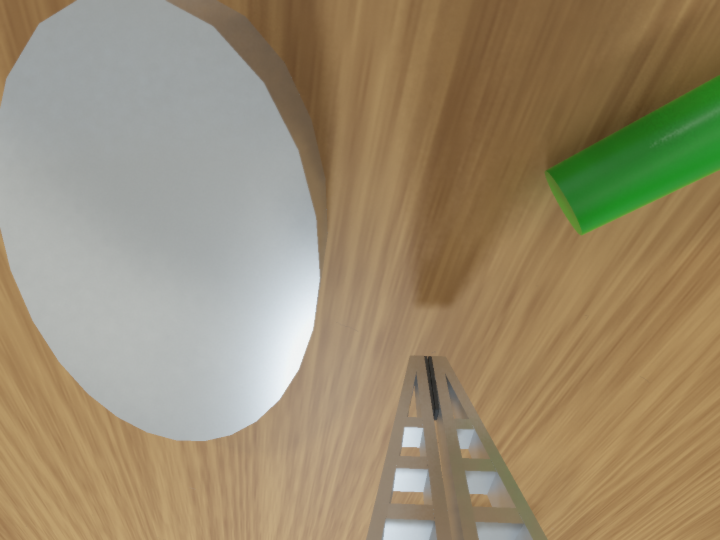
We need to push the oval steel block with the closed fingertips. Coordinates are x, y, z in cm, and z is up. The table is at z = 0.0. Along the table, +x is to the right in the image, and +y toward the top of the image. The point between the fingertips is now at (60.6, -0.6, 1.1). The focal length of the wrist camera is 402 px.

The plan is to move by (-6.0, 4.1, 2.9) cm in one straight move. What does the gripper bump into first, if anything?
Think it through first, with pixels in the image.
Path of the gripper's tip: (426, 361) to (119, 325)
Height above the table: 1.1 cm to 4.0 cm
Nothing is in the way.
Answer: Nothing
